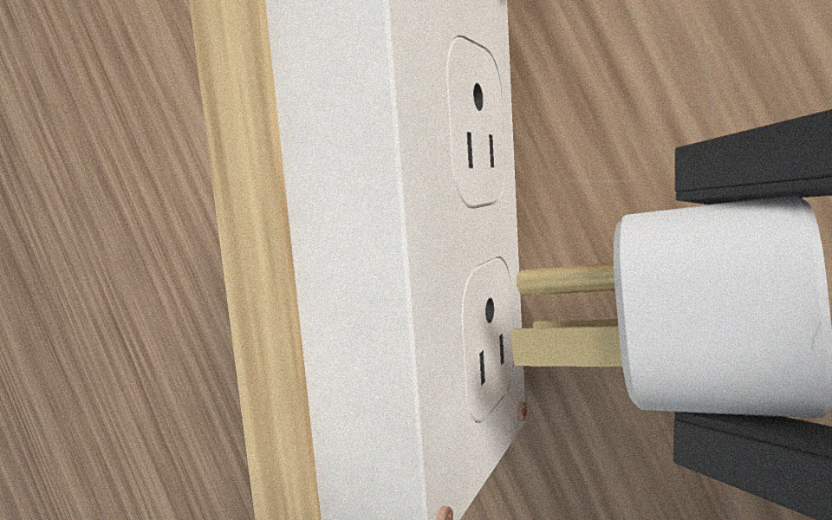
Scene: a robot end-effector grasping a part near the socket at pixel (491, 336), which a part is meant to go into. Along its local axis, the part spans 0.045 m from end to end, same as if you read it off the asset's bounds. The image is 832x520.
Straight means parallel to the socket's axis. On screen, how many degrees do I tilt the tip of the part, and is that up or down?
5°, up

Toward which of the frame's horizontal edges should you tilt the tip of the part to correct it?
Toward the top edge

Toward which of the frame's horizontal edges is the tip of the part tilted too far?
Toward the bottom edge

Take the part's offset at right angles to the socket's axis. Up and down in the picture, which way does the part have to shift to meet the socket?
Down

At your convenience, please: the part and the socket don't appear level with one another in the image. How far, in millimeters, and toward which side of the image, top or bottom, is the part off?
Toward the top, 4.7 mm

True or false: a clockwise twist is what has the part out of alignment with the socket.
True

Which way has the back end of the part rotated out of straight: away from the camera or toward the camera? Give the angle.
Toward the camera, 2°

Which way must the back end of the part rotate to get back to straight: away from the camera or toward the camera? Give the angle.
Away from the camera, 2°

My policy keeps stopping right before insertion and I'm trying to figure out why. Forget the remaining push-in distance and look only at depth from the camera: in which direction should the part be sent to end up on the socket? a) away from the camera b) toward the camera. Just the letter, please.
a
